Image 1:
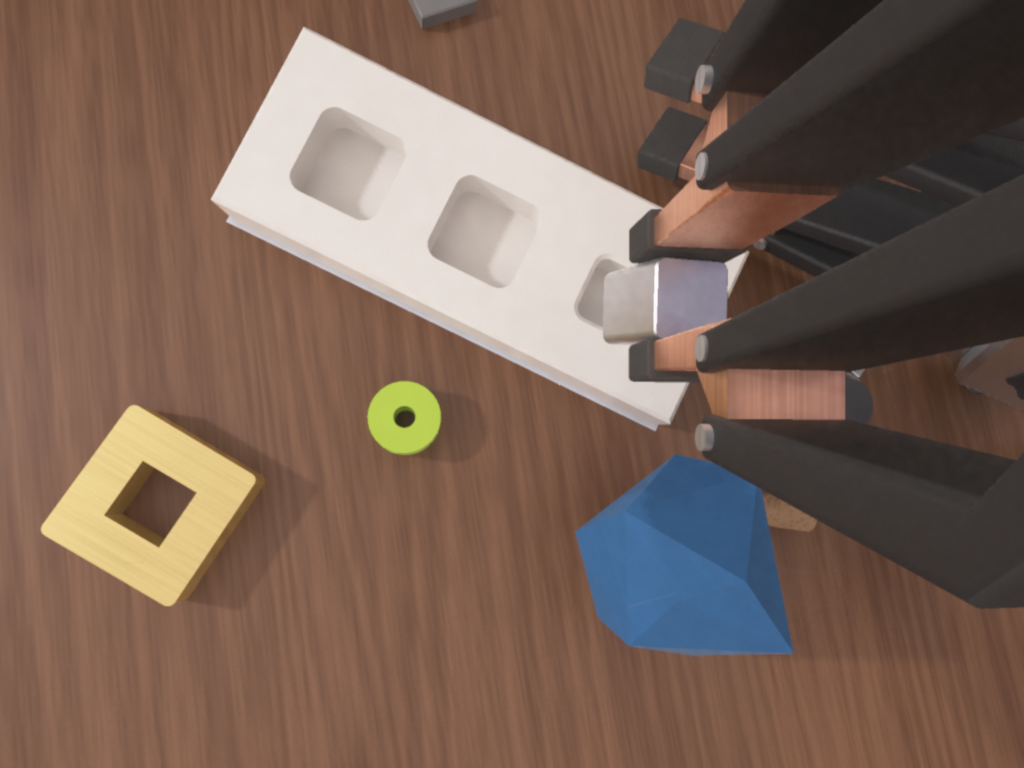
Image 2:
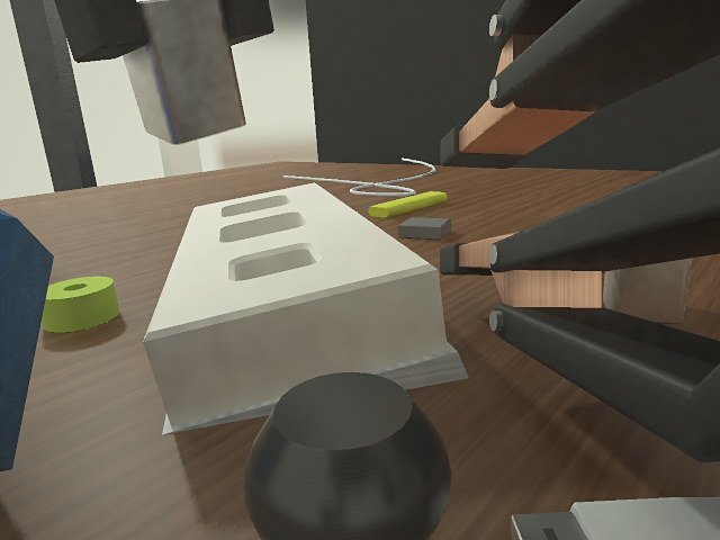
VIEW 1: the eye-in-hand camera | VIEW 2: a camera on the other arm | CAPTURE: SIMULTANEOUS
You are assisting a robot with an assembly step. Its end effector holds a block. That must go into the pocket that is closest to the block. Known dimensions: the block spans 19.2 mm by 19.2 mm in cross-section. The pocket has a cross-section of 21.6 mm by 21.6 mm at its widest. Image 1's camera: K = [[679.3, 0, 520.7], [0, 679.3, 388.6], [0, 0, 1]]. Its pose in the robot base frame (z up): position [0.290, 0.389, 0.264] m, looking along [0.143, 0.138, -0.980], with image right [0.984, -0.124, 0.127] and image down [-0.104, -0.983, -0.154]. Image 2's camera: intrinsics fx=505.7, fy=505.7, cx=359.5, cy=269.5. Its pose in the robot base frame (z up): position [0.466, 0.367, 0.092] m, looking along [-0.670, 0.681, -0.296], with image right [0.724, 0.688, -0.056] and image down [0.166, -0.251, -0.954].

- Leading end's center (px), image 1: (635, 309)
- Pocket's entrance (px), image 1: (618, 297)
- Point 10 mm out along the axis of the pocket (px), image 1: (625, 291)
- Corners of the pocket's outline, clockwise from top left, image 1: (602, 253), (661, 283), (633, 341), (574, 312)
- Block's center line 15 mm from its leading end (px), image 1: (663, 305)
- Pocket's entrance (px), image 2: (273, 260)
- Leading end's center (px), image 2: (196, 128)
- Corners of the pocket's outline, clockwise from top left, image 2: (233, 259), (306, 242), (318, 261), (234, 281)
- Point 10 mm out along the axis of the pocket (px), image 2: (265, 224)
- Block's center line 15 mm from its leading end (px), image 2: (179, 63)
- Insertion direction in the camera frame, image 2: [0.16, 0.93, 0.32]
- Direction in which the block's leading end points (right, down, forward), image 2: [0.08, 0.84, 0.53]
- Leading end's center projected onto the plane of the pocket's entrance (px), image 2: (233, 270)
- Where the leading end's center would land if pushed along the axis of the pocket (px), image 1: (607, 329)

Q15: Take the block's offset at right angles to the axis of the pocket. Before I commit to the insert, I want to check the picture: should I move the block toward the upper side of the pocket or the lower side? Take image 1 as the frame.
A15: Move it toward the upper side in the picture.

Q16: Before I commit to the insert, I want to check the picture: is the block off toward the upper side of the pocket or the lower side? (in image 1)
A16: It's off toward the lower side in the picture.

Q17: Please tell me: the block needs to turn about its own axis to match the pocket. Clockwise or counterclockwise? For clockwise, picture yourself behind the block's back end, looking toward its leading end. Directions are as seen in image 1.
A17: Clockwise

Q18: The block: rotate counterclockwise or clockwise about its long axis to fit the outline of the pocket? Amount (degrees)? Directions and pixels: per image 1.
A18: 25° clockwise

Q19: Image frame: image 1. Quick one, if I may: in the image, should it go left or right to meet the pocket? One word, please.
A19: right

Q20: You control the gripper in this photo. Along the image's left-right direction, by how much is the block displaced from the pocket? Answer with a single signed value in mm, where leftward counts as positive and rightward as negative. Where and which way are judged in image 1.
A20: +3.7 mm

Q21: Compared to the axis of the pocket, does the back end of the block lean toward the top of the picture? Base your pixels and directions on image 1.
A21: No

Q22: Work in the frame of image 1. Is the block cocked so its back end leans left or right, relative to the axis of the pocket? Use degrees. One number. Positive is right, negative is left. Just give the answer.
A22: 13

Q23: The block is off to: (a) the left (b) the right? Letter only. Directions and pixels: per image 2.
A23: a

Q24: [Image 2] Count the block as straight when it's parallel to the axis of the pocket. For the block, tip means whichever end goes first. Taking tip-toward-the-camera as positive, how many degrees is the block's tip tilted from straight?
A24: -14 degrees

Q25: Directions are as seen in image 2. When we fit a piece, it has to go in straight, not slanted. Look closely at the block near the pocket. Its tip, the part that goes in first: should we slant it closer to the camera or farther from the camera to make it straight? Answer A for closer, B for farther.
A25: A
